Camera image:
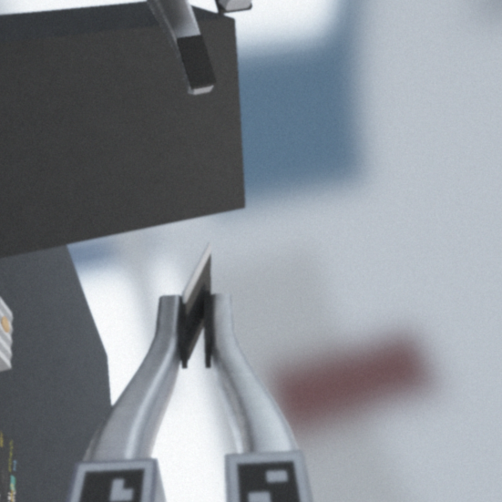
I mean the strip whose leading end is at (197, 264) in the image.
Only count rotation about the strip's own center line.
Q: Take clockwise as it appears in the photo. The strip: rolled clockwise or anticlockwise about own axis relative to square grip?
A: Clockwise
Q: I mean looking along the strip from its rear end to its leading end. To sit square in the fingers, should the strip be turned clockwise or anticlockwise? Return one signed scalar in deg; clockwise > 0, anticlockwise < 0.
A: 17.4
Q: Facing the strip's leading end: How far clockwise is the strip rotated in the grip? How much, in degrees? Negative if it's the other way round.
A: 17.4
